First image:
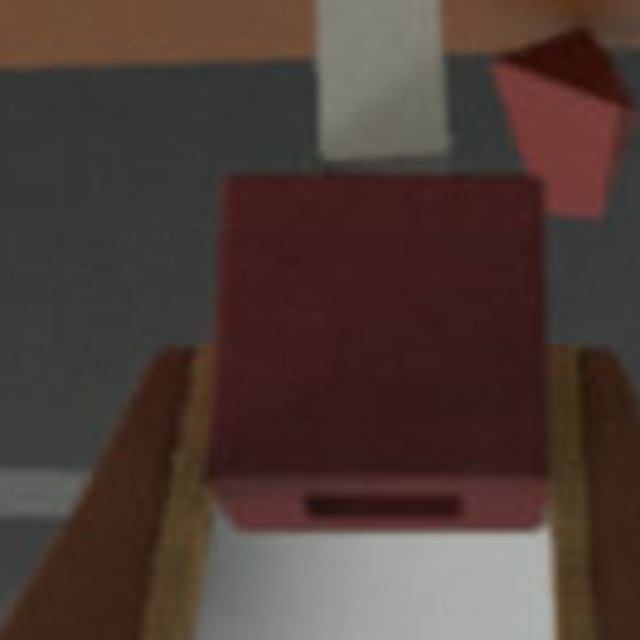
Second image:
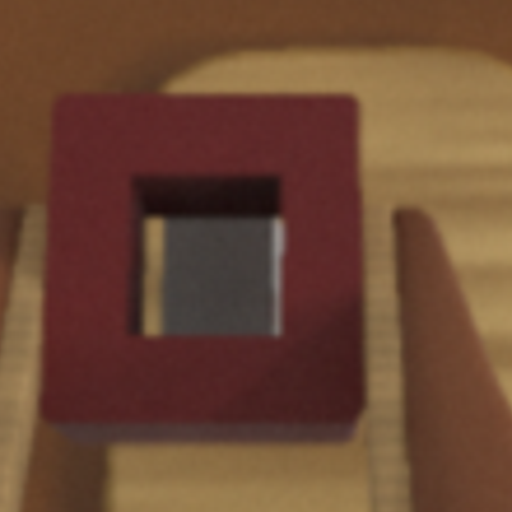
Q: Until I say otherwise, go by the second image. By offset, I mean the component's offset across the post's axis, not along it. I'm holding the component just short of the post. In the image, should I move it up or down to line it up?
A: up
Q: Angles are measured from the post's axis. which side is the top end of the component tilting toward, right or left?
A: right
